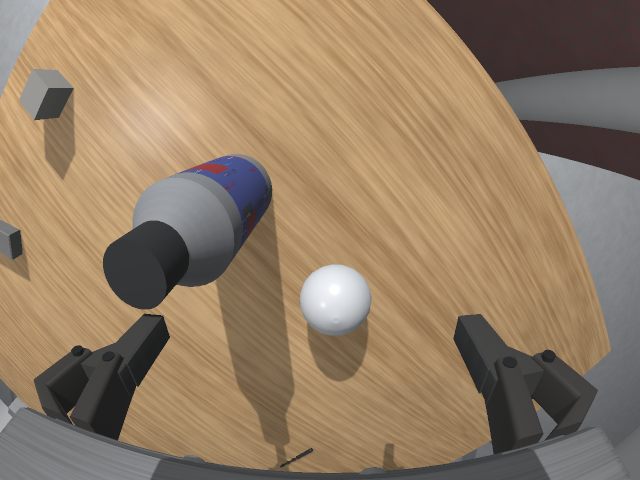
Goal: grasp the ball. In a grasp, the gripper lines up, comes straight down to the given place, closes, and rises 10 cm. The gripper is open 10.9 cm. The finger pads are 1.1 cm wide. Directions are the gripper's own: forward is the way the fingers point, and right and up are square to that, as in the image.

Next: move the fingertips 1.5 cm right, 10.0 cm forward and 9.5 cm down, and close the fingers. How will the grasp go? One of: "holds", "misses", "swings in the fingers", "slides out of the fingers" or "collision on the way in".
misses

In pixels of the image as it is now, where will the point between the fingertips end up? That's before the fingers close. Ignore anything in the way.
(341, 351)

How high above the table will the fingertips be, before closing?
3.5 cm

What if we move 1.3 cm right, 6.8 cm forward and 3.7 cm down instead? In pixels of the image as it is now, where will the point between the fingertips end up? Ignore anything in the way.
(339, 312)

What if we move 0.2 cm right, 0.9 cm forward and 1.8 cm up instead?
(310, 276)

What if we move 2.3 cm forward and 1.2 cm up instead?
(308, 273)

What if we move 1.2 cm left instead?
(273, 332)

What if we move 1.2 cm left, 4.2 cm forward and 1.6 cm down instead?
(289, 306)

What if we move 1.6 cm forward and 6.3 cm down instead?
(315, 409)

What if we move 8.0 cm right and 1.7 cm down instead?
(501, 354)

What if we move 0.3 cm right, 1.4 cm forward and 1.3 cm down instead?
(317, 338)
